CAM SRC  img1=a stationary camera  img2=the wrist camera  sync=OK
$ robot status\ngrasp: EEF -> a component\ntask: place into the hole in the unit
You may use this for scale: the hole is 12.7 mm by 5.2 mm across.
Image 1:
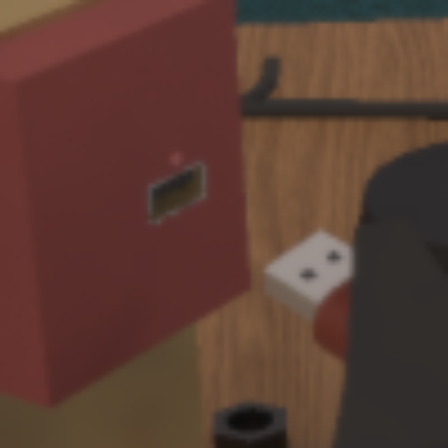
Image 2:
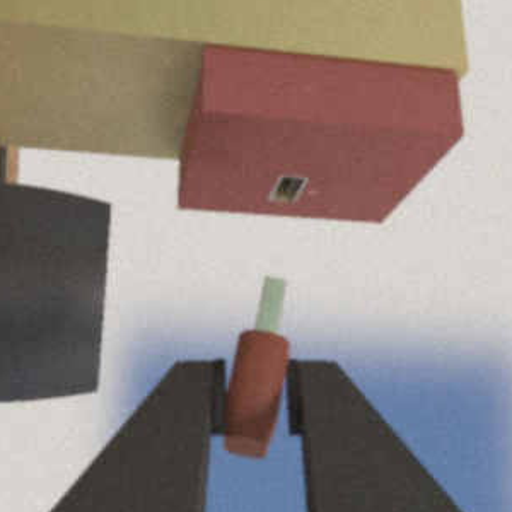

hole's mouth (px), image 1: [177, 192]
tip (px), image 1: [291, 260]
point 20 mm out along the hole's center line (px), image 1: [284, 219]
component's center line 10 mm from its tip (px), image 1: [343, 291]
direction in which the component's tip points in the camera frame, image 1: [-0.74, -0.45, 0.50]
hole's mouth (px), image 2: [287, 189]
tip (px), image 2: [275, 290]
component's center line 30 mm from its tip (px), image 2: [246, 440]
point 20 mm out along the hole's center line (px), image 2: [289, 277]
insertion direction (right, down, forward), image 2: [0.00, -0.92, 0.38]
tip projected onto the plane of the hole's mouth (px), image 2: [274, 179]
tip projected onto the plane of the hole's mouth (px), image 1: [160, 226]
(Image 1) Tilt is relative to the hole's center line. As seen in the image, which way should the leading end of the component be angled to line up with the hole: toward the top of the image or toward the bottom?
bottom
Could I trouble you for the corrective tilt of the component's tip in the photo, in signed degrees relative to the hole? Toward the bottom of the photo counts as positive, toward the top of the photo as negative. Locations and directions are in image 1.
+14°
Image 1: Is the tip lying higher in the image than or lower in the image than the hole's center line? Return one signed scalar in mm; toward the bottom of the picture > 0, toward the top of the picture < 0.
5.5
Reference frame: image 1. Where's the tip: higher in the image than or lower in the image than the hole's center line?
lower
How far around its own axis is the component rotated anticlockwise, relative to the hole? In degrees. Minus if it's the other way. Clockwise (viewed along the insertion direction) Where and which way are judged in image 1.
11
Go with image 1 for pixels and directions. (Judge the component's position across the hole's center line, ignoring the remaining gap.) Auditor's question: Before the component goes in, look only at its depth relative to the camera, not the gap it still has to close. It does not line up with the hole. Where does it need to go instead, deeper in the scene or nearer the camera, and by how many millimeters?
Deeper in the scene, 1.9 mm
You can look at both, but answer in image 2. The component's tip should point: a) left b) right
a
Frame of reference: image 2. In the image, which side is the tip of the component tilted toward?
Right
